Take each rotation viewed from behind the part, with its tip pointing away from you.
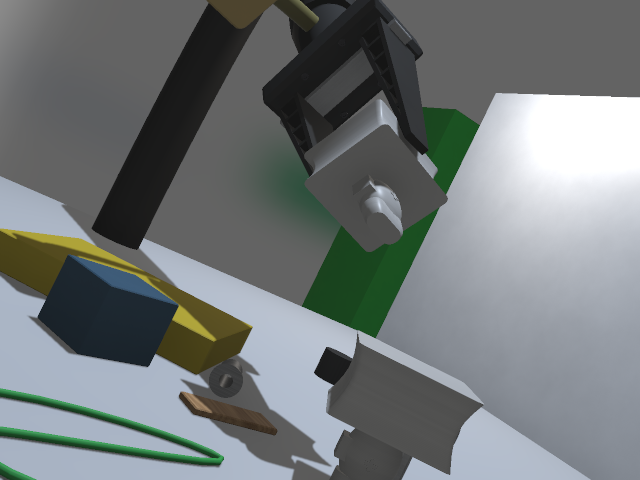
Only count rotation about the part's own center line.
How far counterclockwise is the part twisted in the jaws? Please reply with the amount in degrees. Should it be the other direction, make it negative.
+4

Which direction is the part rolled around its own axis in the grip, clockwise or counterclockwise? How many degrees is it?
counterclockwise, 4 degrees
